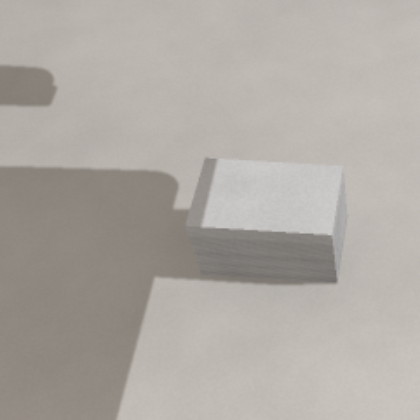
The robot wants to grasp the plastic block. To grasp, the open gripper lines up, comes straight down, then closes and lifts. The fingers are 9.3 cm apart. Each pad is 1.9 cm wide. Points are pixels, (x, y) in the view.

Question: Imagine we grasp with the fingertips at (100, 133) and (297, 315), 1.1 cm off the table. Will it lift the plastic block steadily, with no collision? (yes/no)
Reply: no
